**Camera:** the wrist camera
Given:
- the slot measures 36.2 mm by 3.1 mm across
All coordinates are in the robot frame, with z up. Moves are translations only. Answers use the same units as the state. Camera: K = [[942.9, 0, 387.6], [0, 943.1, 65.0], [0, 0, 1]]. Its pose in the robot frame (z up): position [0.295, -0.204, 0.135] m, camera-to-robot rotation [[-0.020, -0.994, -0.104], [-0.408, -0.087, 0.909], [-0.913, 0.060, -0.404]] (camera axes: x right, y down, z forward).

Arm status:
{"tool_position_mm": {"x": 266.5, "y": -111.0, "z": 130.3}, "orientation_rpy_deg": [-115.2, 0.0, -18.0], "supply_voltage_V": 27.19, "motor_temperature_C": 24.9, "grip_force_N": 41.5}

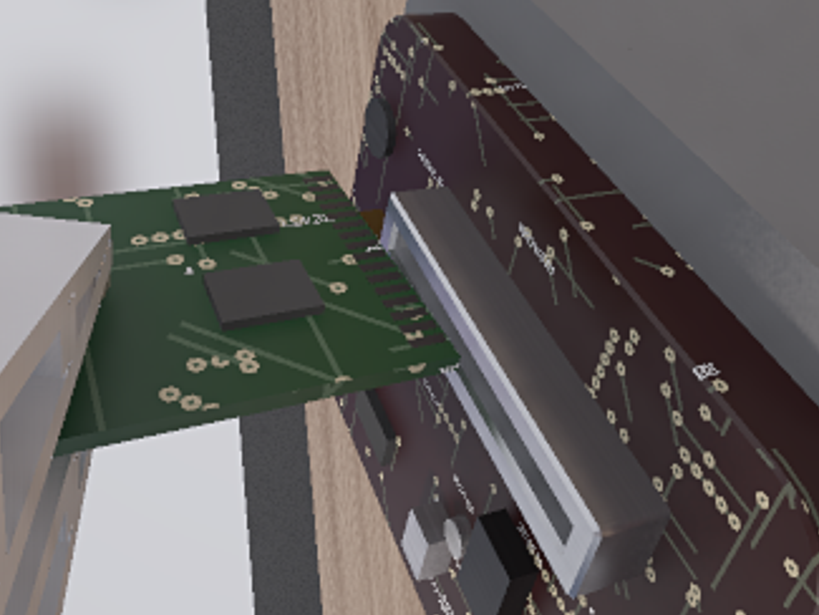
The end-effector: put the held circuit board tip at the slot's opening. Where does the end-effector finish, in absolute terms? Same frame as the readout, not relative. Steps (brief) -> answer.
Now at {"x": 266.5, "y": -111.0, "z": 130.3}
Move by {"x": -7.2, "y": -13.3, "z": -2.1}
x: 266.5 - 7.2 = 259.3
y: -111.0 - 13.3 = -124.3
z: 130.3 - 2.1 = 128.2
So: {"x": 259.3, "y": -124.3, "z": 128.2}

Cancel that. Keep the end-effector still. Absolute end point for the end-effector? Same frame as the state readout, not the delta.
{"x": 266.5, "y": -111.0, "z": 130.3}
